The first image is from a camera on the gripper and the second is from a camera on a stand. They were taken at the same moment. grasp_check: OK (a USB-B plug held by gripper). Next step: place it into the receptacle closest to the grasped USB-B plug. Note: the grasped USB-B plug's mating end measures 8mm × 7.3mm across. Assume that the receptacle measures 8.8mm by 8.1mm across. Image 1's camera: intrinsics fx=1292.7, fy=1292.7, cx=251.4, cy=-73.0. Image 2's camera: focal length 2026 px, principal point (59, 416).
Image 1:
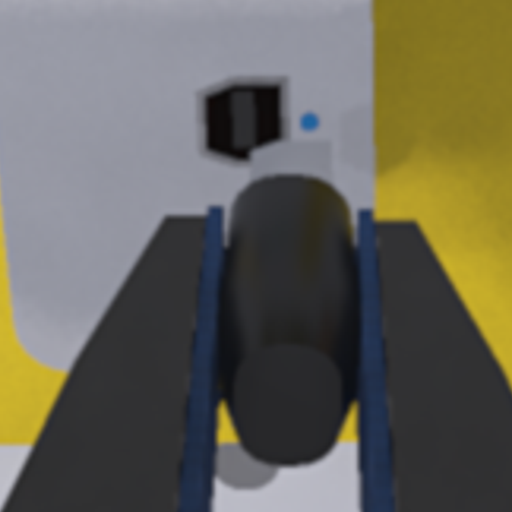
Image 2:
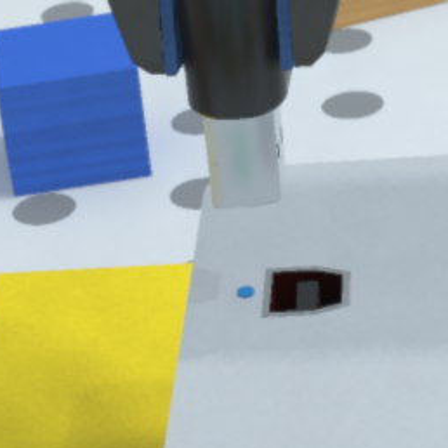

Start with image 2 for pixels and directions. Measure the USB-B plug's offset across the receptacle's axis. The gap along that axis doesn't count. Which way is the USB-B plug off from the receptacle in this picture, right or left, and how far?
Left, 5.1 mm

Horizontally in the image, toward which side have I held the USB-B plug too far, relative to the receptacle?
The left.

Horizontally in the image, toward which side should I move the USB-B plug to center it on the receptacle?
The right.
